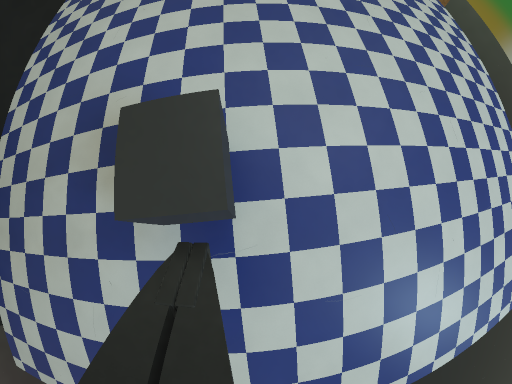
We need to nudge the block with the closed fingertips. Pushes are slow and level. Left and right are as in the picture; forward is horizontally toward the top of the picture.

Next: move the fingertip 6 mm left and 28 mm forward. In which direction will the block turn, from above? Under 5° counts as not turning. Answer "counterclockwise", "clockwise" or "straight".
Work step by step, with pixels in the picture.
The push goes from (195, 254) to (185, 199).
In the picture, it goes mostly up.
The center of mass is at (183, 169). Projected to the push's height, it's at (177, 164).
The push's line passes through the center of mass.
Pushing up, through the center of mass, slides it with almost no turn.
Answer: straight
